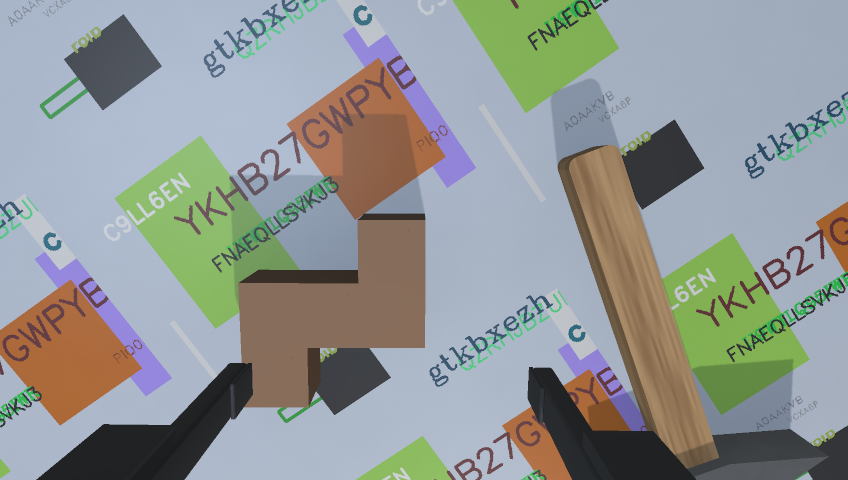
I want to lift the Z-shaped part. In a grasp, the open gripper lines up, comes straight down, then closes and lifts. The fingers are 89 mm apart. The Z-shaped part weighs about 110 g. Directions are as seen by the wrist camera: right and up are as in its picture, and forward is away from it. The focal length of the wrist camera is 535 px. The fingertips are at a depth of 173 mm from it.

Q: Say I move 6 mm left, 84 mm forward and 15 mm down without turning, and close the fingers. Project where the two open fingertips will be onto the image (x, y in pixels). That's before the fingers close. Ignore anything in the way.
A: (296, 365) and (482, 368)

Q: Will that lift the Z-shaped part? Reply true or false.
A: false
